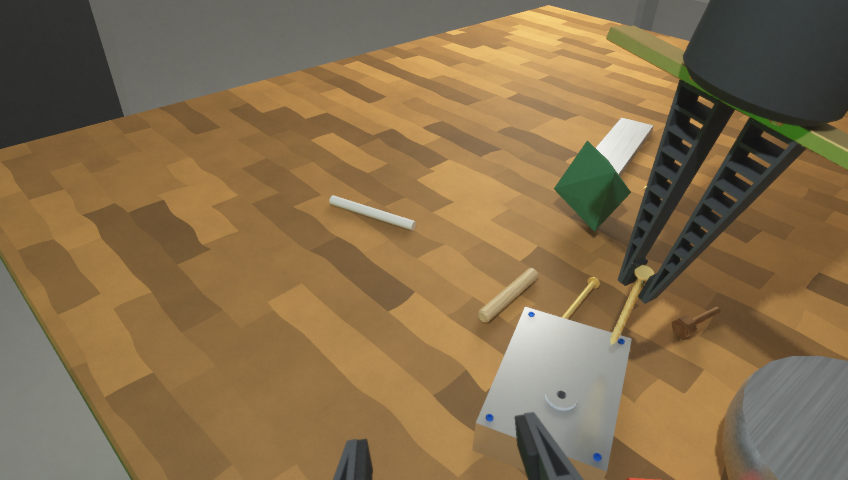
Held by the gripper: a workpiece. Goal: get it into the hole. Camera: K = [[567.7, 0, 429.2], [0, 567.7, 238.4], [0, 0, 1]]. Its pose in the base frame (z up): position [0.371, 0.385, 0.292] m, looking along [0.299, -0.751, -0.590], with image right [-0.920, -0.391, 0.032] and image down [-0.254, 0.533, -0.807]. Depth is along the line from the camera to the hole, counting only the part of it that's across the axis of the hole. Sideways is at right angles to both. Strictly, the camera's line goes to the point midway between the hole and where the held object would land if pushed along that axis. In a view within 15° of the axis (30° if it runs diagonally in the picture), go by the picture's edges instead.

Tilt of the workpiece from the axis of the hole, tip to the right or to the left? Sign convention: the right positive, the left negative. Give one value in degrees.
-4
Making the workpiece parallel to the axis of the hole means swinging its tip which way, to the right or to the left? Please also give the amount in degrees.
right, 4°
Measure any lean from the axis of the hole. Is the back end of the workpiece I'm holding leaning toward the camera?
Yes.
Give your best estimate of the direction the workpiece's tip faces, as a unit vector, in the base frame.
[0.06, -0.15, -0.99]
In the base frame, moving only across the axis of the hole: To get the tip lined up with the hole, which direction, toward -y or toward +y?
+y
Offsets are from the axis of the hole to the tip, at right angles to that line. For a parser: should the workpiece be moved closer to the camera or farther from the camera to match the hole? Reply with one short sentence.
It should be moved closer to the camera.
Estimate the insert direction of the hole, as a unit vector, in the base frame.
[0.00, 0.00, -1.00]
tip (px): [611, 344]
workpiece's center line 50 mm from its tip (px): [637, 287]
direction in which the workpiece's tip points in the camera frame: [-0.03, 0.70, 0.71]
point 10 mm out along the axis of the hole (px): [564, 382]
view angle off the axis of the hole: 41°
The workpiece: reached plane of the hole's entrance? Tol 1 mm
no
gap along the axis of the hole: 9.8 mm
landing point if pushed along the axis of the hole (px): [607, 356]
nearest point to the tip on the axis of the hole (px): [564, 382]
